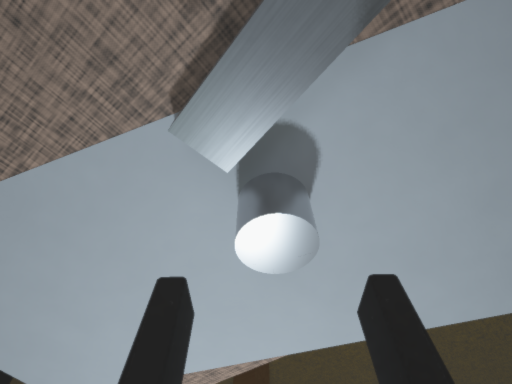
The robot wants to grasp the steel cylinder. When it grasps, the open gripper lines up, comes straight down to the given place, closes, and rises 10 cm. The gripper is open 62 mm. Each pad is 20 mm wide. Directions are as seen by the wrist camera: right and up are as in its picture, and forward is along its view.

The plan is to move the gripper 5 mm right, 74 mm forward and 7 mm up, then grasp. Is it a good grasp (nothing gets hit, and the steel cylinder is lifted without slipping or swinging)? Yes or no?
Yes

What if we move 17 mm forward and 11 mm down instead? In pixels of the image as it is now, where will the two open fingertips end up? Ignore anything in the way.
[200, 308] and [347, 306]

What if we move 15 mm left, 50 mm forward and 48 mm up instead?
[183, 172] and [300, 171]

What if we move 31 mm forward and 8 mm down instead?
[205, 290] and [337, 289]

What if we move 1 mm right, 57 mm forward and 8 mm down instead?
[216, 275] and [327, 274]

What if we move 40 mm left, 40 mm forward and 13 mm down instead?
[127, 295] and [252, 293]

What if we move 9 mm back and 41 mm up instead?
[184, 181] and [371, 179]
